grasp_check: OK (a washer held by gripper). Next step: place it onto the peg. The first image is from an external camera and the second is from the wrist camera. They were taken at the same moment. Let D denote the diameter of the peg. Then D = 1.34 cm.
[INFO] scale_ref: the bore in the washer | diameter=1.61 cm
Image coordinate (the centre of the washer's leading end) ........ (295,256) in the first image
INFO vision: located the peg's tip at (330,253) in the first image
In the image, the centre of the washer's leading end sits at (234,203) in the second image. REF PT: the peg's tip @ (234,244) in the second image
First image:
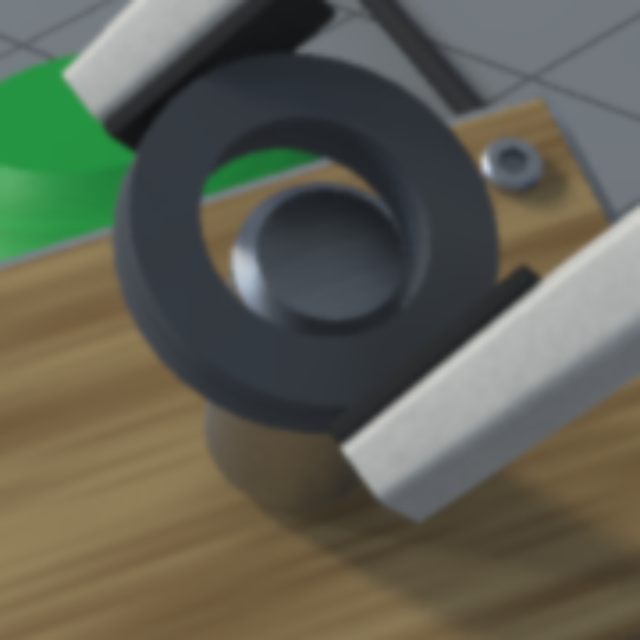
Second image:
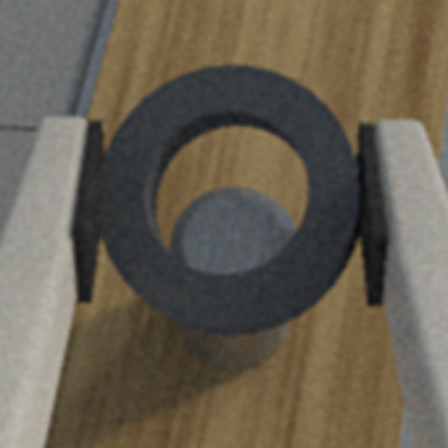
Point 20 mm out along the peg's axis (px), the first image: (363,99)
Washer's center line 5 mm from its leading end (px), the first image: (315,226)
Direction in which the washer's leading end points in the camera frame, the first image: [-0.25, 0.47, 0.85]
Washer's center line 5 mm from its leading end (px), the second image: (225,191)
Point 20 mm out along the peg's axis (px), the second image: (235,173)
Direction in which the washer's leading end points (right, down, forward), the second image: [0.20, 0.41, 0.89]
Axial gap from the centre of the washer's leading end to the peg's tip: 2.7 mm
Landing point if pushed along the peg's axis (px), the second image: (234,212)
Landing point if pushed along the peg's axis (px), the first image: (291,275)
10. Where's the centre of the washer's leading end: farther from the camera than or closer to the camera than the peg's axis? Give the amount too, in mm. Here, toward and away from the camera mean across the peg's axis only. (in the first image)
Closer, 2.4 mm
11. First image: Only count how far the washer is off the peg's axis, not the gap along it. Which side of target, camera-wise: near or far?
Near.
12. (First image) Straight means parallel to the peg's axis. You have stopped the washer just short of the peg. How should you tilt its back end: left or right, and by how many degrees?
Left, 11°
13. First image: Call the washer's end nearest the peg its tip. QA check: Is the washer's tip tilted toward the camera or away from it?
The tip is tilted 3° away from the camera.
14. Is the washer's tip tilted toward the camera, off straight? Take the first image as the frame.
No.
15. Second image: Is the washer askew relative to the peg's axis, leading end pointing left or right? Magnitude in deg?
Right, 10 degrees
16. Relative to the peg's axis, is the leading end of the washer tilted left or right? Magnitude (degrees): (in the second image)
Right, 10 degrees
